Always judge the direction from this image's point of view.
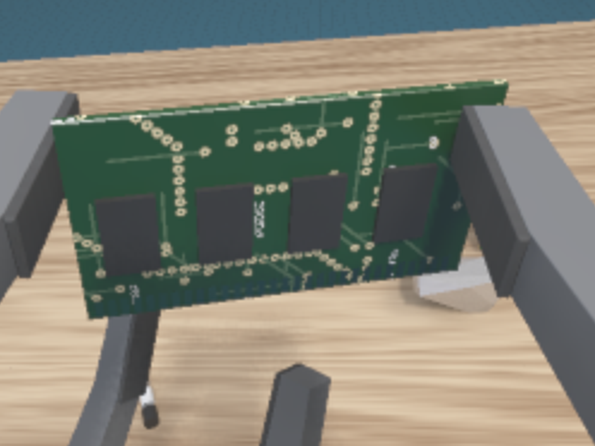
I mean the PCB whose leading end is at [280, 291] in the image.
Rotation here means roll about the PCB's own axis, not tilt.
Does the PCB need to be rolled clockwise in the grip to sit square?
yes

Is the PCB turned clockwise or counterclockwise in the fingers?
counterclockwise
